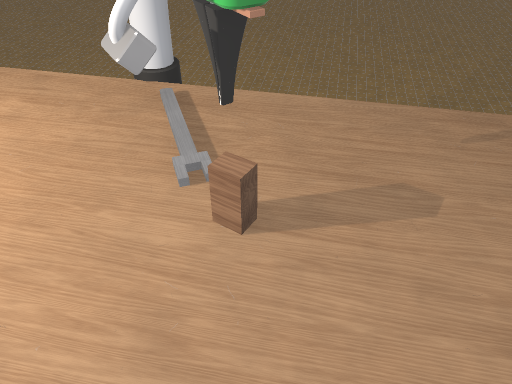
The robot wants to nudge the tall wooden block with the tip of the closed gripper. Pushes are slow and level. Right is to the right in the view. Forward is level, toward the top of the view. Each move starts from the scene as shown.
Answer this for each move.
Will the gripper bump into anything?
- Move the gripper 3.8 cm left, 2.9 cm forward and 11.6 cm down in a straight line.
Yes
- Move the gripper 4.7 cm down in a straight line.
No
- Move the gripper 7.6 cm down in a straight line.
No
